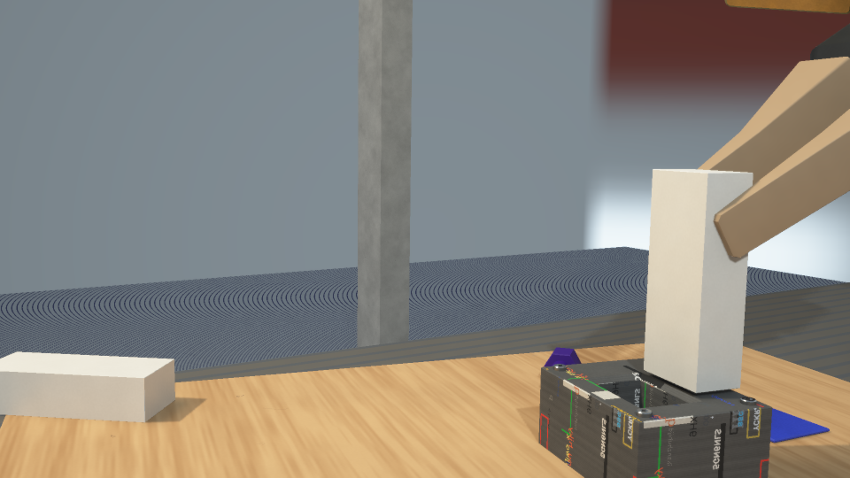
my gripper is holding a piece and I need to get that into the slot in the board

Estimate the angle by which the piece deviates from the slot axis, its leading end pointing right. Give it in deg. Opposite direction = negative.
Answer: 0
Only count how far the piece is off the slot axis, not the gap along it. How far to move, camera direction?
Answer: 13 mm toward the camera.
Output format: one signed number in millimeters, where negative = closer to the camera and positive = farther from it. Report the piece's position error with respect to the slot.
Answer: 13
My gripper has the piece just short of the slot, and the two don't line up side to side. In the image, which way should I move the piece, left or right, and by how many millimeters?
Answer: Left, 17 mm
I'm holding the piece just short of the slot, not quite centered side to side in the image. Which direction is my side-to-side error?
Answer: Rightward.
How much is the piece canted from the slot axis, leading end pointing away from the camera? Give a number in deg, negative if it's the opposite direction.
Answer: 0
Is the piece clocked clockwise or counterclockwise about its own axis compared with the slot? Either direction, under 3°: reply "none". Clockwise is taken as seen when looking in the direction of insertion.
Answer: none
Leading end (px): [690, 378]
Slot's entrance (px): [641, 389]
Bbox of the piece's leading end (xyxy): [643, 366, 740, 393]
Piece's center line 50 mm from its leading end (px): [697, 246]
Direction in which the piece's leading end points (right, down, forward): [-0.01, 0.99, 0.12]
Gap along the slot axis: 2 mm
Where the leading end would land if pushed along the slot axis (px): [689, 384]
